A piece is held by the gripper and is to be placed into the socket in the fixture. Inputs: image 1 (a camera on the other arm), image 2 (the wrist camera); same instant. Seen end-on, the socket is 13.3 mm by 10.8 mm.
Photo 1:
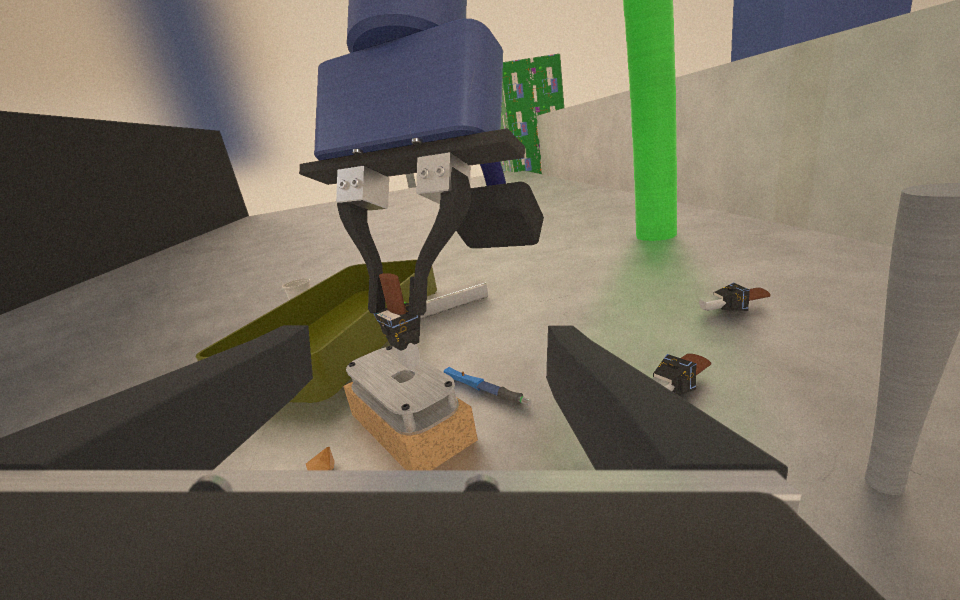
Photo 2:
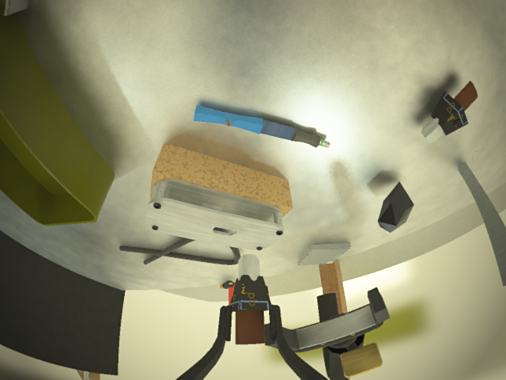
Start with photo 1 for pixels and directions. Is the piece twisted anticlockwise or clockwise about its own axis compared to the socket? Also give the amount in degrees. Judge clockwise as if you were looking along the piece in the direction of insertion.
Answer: anticlockwise, 1°
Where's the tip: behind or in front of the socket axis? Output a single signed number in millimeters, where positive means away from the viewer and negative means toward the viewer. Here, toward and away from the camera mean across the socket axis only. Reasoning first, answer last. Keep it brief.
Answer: Photo 1: tip at x=410, y=364, socket at x=402, y=376
Photo 2: tip at x=248, y=256, socket at x=224, y=231
Let g be the gap along the axis, d the offset away from photo 1's camera, and s the offset to the right in photo 1
s ≈ 5.2 mm
In photo 1 it looks 4.5 mm out along the axis: 0.88 g + 0.47 d - 0.01 s = 4.5
In photo 2 it looks 14.0 mm across the axis (right is positive): -0.77 d + 0.64 s = 14.0
Solving: g = 12.6 mm, d = -13.9 mm
Final answer: -13.9
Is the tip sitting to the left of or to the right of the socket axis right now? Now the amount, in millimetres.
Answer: right, 5.2 mm
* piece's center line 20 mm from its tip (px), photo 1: x=401, y=329
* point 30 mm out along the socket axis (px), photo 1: x=389, y=326
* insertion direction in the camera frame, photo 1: [0.15, 0.92, 0.35]
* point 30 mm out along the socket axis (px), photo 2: x=222, y=284
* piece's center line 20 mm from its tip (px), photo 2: x=249, y=292
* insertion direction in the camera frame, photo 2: [-0.02, -0.79, 0.62]
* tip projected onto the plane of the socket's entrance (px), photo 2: x=248, y=236
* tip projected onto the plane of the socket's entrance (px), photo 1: x=415, y=385
